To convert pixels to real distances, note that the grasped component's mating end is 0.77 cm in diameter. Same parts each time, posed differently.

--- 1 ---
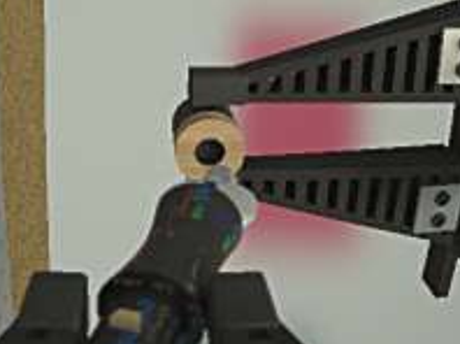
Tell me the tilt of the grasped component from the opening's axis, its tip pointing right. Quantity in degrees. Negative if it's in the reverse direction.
+18

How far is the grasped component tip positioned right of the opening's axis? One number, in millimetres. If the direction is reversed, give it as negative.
+1.1

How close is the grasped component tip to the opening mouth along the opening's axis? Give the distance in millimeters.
25.9 mm

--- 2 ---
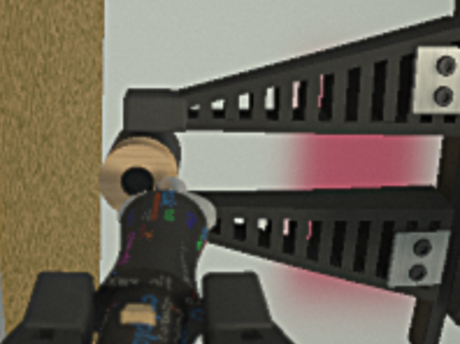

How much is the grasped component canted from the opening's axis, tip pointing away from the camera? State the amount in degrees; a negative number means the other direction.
0

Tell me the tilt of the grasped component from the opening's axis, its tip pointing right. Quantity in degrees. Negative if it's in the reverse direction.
0

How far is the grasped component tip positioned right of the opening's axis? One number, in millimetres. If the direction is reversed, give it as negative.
+8.5

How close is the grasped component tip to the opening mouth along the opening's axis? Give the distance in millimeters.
4.5 mm

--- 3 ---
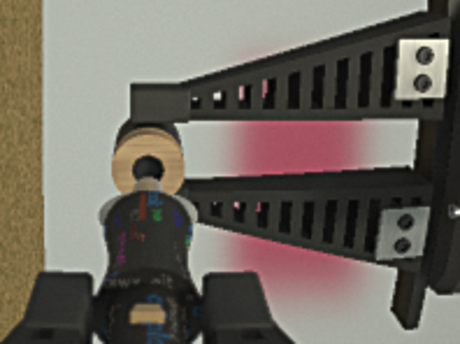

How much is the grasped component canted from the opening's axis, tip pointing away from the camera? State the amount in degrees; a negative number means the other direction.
0

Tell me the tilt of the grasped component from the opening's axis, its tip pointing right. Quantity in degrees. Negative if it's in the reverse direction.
0

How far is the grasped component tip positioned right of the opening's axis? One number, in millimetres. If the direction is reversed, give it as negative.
0.0

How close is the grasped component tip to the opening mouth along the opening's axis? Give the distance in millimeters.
15.2 mm

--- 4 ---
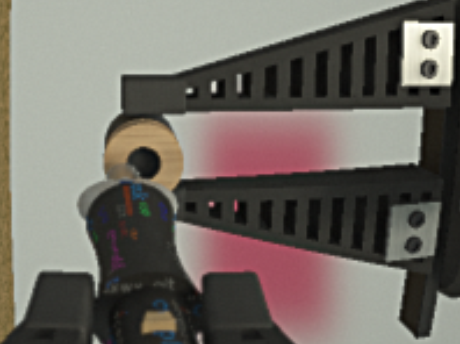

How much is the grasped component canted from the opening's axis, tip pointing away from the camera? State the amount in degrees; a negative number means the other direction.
-9

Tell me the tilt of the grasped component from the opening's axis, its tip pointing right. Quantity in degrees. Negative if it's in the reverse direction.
-3

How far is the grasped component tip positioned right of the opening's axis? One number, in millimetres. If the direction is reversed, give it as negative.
-5.5

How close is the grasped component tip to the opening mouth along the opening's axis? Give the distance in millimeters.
2.5 mm

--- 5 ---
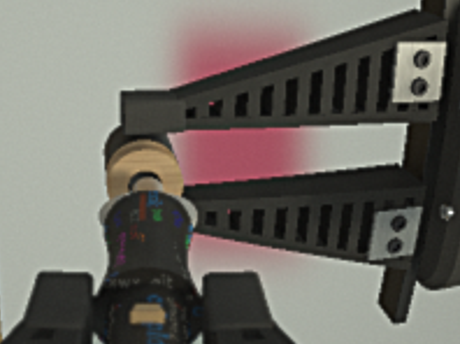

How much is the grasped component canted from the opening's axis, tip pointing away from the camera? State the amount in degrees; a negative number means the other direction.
+5

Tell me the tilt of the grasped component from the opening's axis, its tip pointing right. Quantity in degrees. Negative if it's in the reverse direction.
+5

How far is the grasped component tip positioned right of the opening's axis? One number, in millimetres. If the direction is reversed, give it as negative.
+0.4

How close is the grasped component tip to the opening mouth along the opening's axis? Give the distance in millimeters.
7.2 mm

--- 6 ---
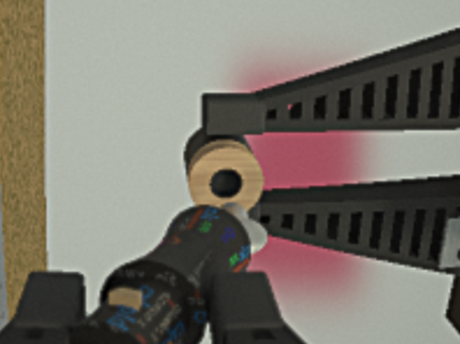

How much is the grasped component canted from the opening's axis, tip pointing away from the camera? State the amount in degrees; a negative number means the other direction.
+13

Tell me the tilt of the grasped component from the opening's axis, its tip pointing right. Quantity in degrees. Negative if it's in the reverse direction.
+18

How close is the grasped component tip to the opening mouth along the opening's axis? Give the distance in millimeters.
13.1 mm

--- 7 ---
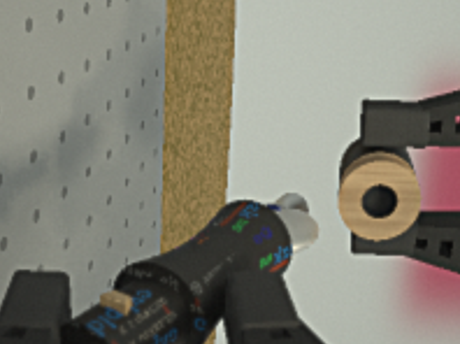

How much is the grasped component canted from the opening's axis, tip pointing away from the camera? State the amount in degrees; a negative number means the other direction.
+1

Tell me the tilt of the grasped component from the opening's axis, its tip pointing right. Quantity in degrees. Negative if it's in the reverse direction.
+19

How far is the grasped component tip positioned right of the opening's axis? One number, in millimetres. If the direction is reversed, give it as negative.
-20.0

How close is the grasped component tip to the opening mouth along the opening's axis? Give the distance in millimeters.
1.3 mm

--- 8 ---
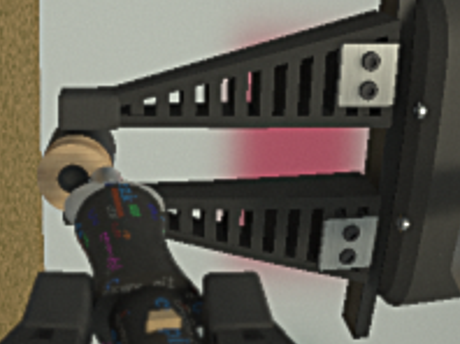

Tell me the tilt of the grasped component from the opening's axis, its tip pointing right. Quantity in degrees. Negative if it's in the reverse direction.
-11

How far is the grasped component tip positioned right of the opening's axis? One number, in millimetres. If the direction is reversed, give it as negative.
+7.7

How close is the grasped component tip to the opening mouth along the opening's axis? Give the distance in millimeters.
11.0 mm
